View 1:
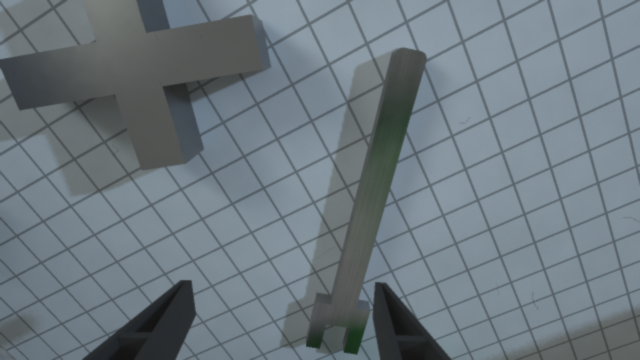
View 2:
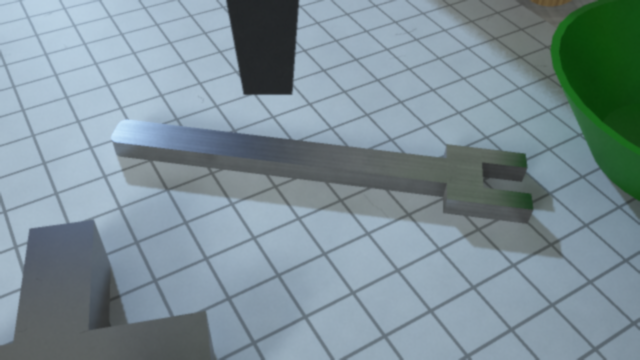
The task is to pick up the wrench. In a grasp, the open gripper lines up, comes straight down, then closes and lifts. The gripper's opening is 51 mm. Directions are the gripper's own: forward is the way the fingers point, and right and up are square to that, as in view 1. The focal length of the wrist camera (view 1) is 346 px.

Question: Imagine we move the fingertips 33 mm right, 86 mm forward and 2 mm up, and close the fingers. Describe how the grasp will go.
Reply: It's held firmly, and lifts cleanly.

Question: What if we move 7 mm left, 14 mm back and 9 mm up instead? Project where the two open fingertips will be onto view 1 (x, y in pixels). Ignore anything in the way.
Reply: (137, 302) and (353, 305)

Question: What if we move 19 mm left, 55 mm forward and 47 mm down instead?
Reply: (206, 303) and (312, 305)

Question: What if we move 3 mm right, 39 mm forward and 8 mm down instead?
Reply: (237, 250) and (366, 252)

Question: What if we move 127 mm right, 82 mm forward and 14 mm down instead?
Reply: (496, 219) and (594, 220)

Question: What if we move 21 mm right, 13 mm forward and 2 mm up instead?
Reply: (272, 265) and (433, 267)

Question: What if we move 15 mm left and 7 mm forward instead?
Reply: (151, 281) and (319, 283)
